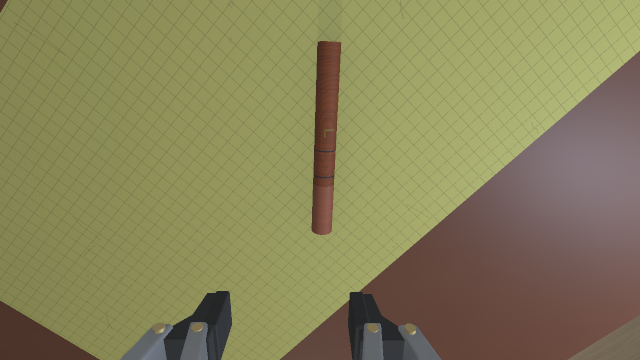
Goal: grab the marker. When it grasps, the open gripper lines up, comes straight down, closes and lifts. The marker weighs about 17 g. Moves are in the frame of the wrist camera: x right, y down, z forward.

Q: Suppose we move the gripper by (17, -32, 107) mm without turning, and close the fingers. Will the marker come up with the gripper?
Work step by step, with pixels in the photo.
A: Open fingertips: (288, 215) and (359, 216)
Their height above the table: 7 mm
Way in: clear.
The fingers overlap it by 10 mm from their tips.
Width at the pads: 15 mm
Once gripped, the pads press on it head-on.
Weight: about 17 g
Center of mass: (325, 145), 58 mm horizontally from the middle of where it's gripped
The pads can hold that.
Answer: Yes
